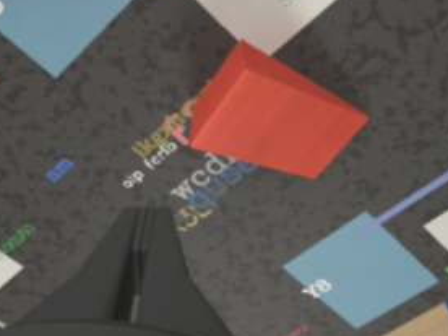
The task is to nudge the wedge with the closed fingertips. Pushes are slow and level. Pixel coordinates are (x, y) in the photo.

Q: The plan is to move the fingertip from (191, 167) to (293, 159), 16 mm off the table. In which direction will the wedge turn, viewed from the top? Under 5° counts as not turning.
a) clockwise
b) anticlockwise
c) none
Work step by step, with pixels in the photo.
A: In the photo, it goes mostly right.
The center of mass is at (264, 113).
The push's line passes below the center of mass.
Pushing right, below the center of mass, turns it counterclockwise.
Answer: b
